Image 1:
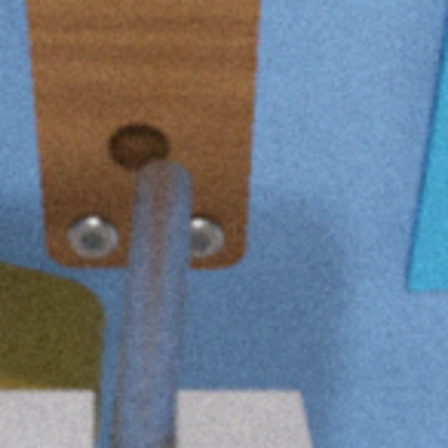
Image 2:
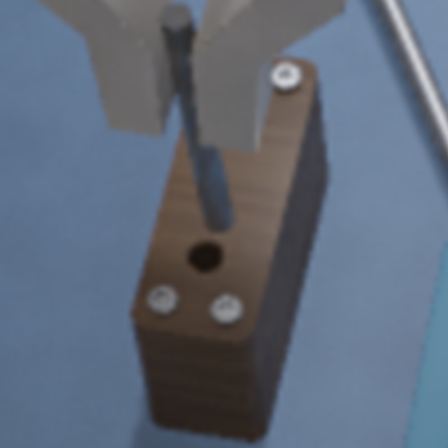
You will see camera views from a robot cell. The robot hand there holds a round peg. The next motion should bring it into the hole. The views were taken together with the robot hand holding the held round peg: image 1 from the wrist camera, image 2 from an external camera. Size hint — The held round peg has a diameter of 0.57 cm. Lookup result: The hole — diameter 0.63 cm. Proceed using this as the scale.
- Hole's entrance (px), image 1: x=138, y=151
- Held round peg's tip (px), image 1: x=164, y=183
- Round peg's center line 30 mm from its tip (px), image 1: x=147, y=401
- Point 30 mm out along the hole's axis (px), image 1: x=129, y=350
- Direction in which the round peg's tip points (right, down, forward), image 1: [0.06, -0.73, 0.68]
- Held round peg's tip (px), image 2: x=219, y=220
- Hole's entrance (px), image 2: x=205, y=256
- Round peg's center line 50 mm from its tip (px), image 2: x=184, y=56
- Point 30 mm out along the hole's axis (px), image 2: x=190, y=162
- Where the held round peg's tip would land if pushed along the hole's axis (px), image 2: x=223, y=247
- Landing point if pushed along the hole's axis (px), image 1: x=165, y=131
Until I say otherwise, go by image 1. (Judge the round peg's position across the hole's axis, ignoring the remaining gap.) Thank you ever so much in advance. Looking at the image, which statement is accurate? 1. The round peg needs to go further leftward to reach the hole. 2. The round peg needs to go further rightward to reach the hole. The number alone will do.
1
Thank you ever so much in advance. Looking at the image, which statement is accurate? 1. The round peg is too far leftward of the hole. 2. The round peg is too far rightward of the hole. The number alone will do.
2
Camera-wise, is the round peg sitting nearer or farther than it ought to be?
nearer
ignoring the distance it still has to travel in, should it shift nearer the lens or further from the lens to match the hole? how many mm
further from the lens, 2.5 mm
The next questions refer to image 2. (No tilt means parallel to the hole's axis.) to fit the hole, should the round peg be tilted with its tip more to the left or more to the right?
left
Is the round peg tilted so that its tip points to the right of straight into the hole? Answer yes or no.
yes
